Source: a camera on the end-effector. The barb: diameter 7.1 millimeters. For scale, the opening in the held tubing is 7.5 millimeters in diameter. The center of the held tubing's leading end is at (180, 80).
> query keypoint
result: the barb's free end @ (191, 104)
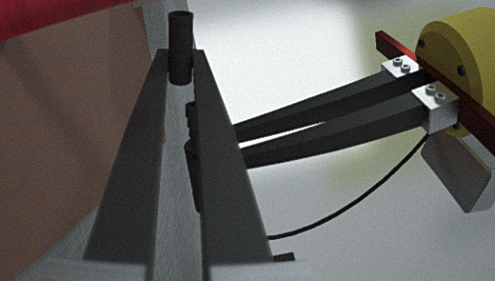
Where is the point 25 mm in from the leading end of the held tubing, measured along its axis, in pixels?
(180, 23)

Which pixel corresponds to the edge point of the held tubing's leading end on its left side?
(168, 81)

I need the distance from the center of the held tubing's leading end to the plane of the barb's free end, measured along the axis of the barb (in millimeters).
10.0 mm

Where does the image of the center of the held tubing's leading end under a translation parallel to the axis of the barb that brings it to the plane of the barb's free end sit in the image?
(184, 101)

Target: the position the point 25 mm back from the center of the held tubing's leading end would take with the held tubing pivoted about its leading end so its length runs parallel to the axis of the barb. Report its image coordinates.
(170, 23)

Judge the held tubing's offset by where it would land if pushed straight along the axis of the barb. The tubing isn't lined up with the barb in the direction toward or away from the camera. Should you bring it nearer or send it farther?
Nearer

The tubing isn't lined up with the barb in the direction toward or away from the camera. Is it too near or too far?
Too far

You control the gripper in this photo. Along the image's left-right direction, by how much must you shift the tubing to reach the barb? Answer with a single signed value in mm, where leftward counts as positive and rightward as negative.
-2.9 mm

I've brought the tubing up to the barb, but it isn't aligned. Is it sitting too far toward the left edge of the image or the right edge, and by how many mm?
The left edge, 2.9 mm

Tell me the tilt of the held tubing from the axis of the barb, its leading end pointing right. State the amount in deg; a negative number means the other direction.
-10

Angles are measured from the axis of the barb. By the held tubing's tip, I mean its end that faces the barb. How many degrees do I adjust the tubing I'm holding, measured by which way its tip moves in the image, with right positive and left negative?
10°
